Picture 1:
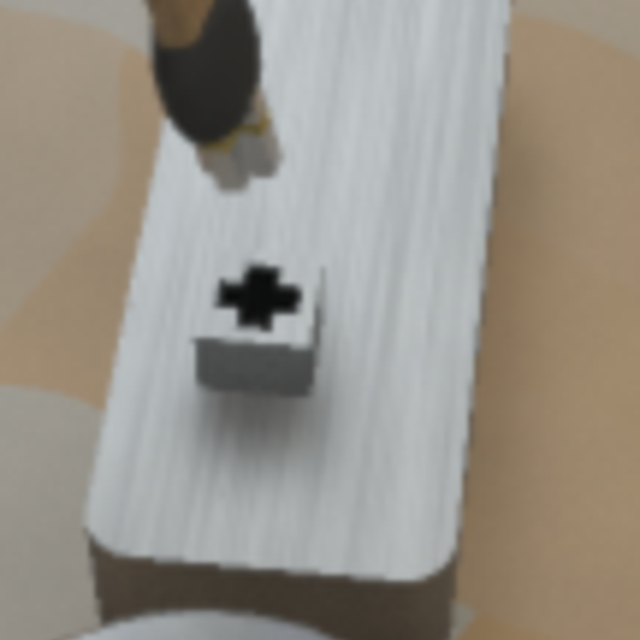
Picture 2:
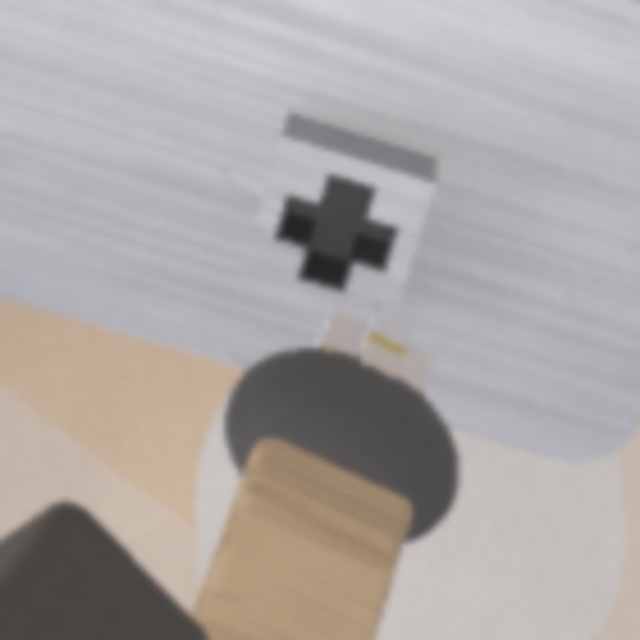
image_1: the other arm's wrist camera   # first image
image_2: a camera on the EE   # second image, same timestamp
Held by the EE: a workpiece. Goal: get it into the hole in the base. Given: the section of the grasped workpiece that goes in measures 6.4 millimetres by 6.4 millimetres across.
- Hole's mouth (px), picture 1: [258, 297]
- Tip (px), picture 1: [243, 166]
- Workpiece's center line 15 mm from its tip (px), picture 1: [198, 28]
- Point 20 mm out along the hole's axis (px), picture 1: [252, 143]
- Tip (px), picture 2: [377, 344]
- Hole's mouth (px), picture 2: [336, 233]
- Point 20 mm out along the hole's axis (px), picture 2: [318, 317]
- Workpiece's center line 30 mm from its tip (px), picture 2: [286, 620]
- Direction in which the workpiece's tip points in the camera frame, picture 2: [0.01, -0.51, 0.86]
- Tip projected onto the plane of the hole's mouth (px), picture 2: [390, 253]
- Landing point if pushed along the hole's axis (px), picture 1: [250, 328]
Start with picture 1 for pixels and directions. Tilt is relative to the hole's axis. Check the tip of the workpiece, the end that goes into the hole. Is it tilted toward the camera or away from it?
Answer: Toward the camera
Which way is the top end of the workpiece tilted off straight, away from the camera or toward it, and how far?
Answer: Away from the camera, 5 degrees
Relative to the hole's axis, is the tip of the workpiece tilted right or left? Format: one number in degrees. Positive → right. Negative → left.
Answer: 12
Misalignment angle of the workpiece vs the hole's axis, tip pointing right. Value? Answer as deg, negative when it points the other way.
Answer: 12
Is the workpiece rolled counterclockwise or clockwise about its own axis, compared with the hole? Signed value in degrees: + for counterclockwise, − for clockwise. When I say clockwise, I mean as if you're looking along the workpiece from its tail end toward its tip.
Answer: -9
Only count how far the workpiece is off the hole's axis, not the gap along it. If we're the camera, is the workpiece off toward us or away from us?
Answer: toward us
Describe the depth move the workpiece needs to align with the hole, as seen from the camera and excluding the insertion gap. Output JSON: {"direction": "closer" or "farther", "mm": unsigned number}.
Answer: {"direction": "farther", "mm": 3.6}
